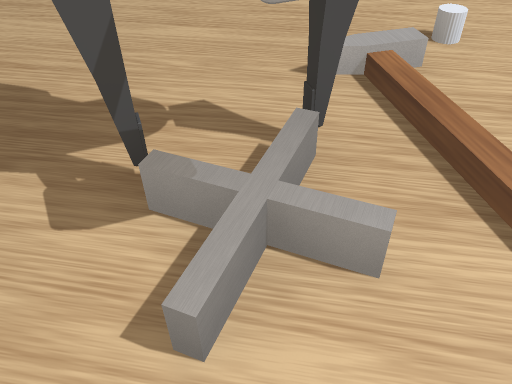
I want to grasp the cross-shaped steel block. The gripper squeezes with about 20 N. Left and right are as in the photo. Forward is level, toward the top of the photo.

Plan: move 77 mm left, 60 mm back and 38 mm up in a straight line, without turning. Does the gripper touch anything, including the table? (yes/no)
yes
